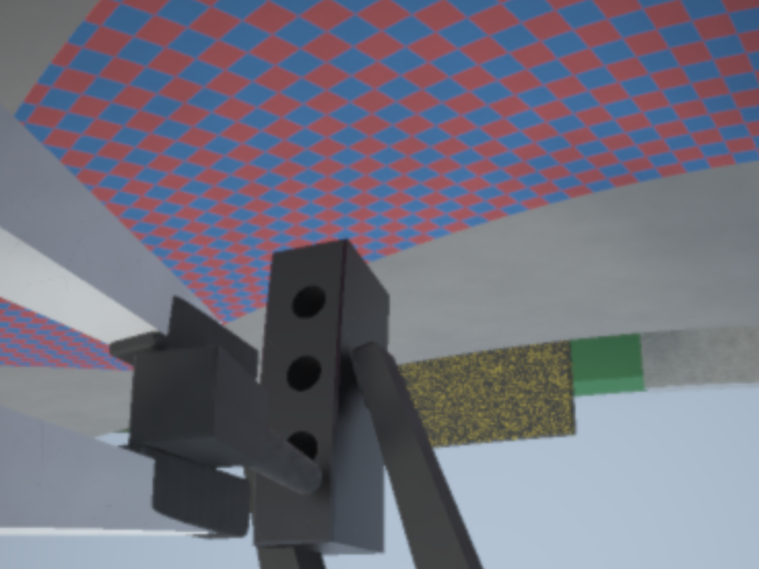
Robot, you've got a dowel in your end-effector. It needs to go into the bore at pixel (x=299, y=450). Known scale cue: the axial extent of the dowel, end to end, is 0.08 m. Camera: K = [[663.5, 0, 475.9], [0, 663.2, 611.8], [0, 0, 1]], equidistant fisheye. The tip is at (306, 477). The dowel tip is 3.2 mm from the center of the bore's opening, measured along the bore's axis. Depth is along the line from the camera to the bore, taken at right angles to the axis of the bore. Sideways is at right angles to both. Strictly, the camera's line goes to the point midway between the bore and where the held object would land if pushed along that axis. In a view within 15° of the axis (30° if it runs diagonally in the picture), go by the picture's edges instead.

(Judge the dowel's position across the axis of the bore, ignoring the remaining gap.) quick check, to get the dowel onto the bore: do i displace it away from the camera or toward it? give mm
away from the camera, 6.6 mm
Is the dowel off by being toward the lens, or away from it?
Toward the lens, 6.6 mm.
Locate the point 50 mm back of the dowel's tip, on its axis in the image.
(242, 438)
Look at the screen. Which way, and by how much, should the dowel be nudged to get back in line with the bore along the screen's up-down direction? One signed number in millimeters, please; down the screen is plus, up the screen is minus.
-5.5 mm
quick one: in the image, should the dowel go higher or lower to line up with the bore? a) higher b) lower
a
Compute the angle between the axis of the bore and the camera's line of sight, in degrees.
29°
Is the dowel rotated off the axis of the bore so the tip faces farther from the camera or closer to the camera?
farther
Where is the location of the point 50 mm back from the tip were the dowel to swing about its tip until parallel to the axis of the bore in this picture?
(184, 428)
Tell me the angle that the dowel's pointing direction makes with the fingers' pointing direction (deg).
14°
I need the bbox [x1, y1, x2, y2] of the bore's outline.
[282, 430, 317, 469]
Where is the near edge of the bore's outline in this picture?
(315, 457)
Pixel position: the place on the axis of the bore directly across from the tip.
(294, 447)
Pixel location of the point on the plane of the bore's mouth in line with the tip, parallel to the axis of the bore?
(311, 480)
